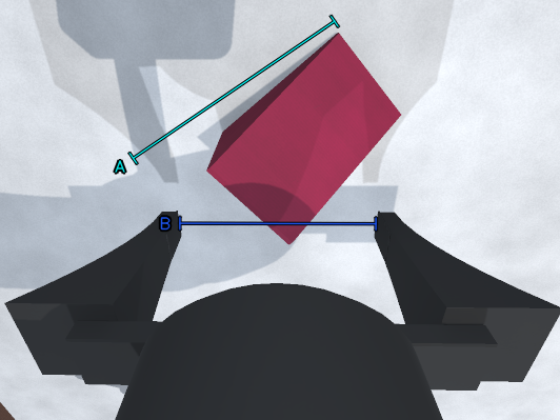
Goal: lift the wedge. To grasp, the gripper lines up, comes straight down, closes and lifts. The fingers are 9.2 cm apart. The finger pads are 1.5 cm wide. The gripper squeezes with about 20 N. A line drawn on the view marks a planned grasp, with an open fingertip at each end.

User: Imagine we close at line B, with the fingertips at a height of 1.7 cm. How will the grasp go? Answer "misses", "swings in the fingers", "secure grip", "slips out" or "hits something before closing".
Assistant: slips out
